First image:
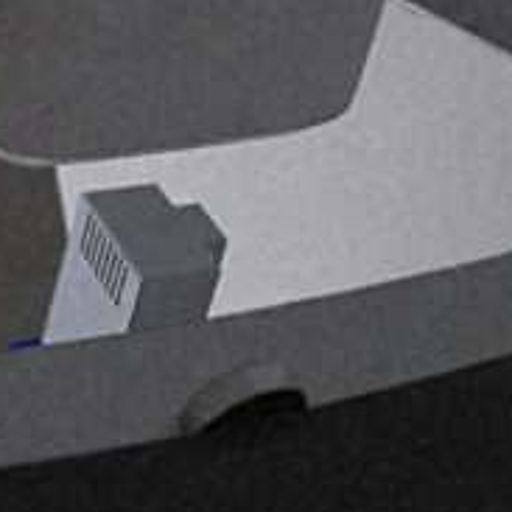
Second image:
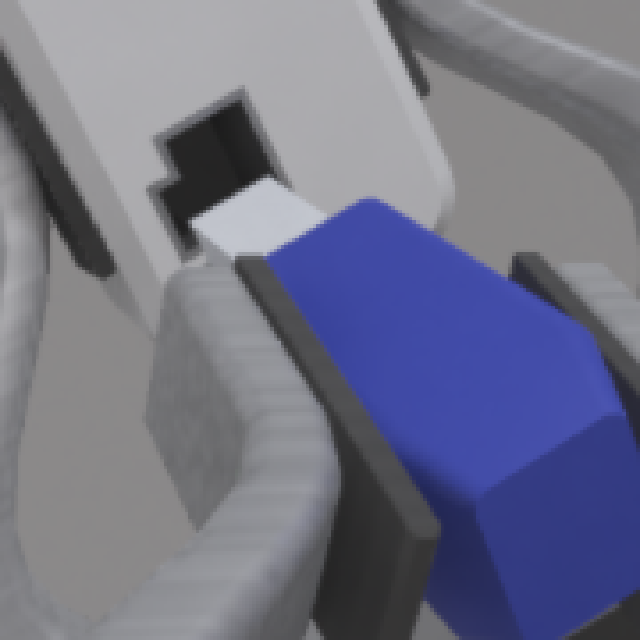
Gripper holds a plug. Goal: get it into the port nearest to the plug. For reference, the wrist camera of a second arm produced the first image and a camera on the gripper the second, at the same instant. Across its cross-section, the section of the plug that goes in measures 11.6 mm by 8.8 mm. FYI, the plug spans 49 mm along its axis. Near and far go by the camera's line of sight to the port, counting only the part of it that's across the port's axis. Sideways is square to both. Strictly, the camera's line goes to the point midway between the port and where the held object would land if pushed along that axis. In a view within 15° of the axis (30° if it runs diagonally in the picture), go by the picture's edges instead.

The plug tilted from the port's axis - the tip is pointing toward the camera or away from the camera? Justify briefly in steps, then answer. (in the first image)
Tip at (150, 228)
10 mm back along its center line: (119, 335)
If it were straight, that would be at (114, 328)
The difference has a component of 5.1 px toward the camera
At about 8.55 px/mm, that's 5.1 / 8.55 = 0.6 mm
Its rear end leans asin(0.6 / 10) = 3° that way, so its tip points away from the camera
=> away

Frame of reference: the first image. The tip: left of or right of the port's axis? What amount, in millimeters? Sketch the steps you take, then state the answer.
Tip at (150, 228), port at (145, 44)
Gap along the axis ≈ 15.1 mm
Pushed straight in, it lands at (203, 53)
Its miss has a component of 58.7 px right
Scale that way ≈ 14.18 px/mm
Offset = 58.7 / 14.18 = 4.1 mm
=> right, 4.1 mm
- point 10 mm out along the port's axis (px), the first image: (112, 162)
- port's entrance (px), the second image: (234, 186)
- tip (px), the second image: (260, 266)
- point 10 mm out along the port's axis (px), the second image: (272, 207)
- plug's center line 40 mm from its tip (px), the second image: (497, 465)
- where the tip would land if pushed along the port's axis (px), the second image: (203, 229)
